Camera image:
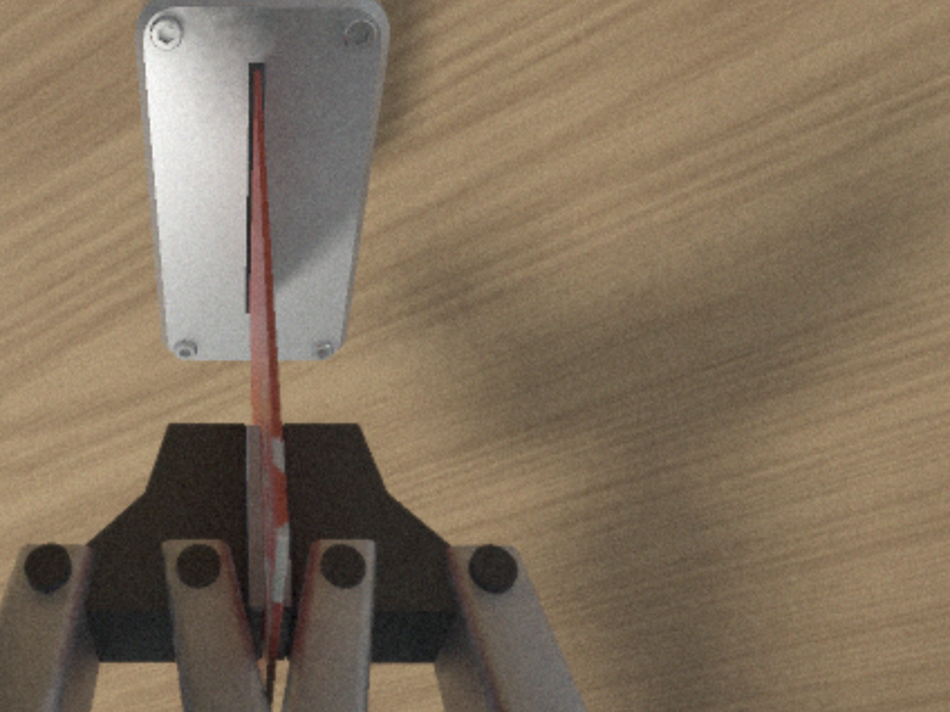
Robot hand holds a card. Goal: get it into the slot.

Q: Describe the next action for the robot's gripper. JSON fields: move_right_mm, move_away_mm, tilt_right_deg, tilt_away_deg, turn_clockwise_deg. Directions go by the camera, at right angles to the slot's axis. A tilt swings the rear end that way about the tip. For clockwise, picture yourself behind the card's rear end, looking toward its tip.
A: {"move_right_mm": 0.0, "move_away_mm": 0.0, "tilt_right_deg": 0, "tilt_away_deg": 0, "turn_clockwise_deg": 0}
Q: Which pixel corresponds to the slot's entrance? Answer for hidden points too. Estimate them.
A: (254, 205)
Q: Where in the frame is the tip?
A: (254, 206)
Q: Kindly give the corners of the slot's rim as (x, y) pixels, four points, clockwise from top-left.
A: (249, 62), (265, 63), (257, 314), (245, 313)
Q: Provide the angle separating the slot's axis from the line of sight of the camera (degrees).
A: 33°
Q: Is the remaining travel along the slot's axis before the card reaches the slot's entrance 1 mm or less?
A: yes
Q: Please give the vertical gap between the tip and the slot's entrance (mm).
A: 0.4 mm
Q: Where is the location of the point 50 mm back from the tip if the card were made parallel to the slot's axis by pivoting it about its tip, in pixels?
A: (261, 407)
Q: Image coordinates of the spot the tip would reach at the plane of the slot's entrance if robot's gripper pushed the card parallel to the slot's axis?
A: (254, 205)
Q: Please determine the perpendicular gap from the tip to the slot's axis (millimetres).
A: 0.0 mm
